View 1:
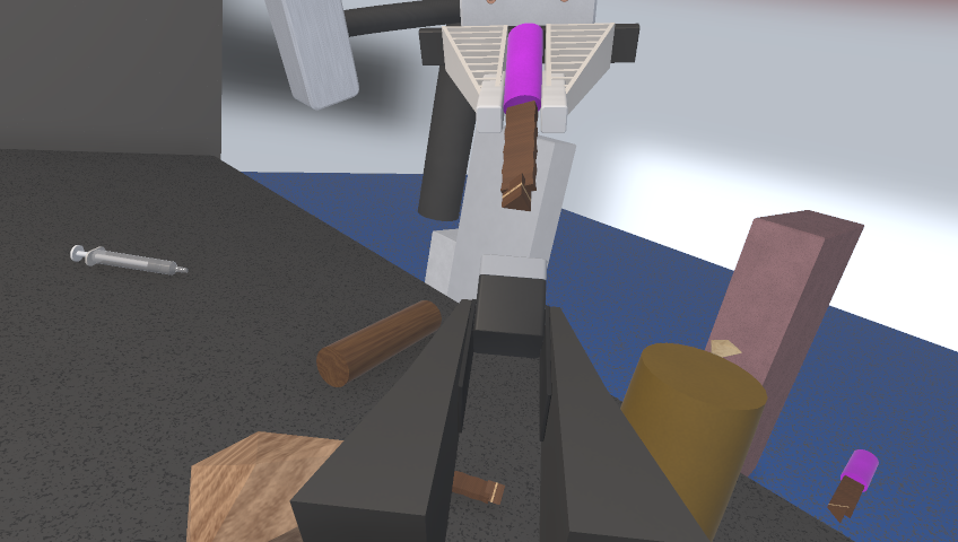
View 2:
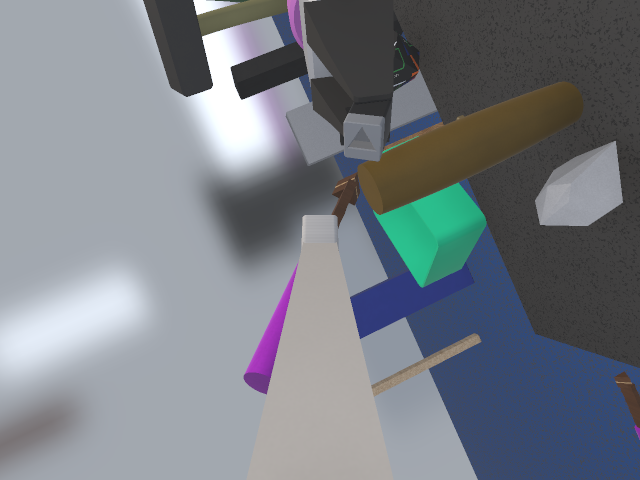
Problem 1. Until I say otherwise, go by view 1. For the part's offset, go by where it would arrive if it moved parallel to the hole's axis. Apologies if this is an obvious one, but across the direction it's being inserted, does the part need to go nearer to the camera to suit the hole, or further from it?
nearer
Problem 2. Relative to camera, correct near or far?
Near
